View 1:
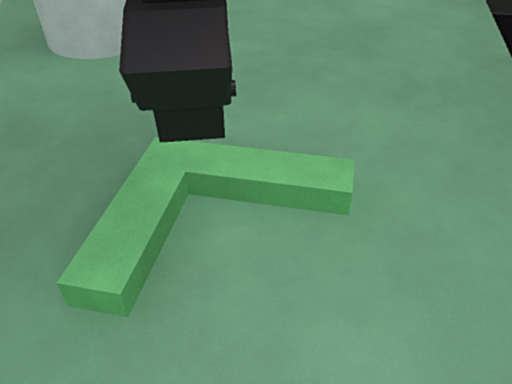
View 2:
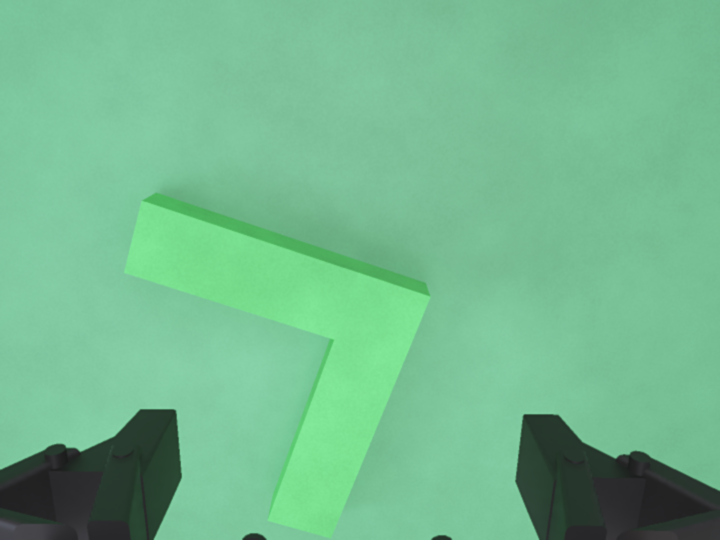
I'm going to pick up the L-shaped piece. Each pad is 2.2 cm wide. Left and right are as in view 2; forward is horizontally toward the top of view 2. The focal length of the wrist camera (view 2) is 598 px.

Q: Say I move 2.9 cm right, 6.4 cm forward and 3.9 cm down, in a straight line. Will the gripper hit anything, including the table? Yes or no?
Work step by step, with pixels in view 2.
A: Path of the gripper's tip: (349, 447) to (446, 183)
Height above the table: 6.5 cm to 2.6 cm
Nothing is in the way.
Answer: No
